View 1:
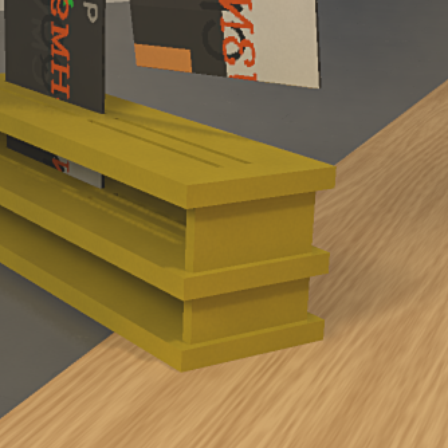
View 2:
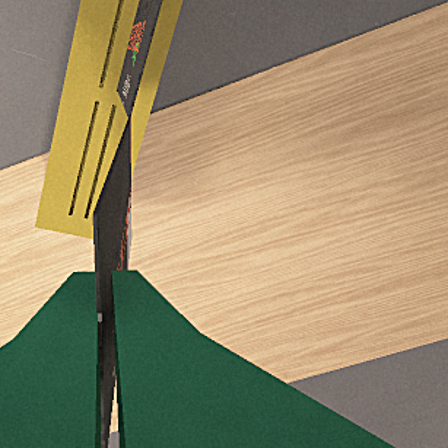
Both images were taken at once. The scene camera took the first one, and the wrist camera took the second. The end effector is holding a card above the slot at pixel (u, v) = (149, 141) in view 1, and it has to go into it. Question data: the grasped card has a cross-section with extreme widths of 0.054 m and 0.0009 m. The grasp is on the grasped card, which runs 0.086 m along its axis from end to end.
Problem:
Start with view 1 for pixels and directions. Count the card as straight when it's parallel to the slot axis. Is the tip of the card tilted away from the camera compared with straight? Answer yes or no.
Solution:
yes
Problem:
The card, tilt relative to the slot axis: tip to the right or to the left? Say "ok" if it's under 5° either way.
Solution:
right
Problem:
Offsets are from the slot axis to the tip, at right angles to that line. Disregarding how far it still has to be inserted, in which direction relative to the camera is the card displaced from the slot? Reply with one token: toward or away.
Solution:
away
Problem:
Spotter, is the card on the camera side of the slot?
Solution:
No
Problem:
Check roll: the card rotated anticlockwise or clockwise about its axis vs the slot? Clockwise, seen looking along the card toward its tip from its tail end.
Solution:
anticlockwise
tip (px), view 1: (223, 76)
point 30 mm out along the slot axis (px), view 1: (152, 3)
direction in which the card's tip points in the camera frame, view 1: [0.08, 0.90, 0.43]
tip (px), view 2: (130, 180)
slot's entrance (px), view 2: (83, 161)
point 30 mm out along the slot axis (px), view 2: (79, 188)
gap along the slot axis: 1.32 cm
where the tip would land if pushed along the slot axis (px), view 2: (127, 169)
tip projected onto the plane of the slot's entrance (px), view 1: (221, 133)
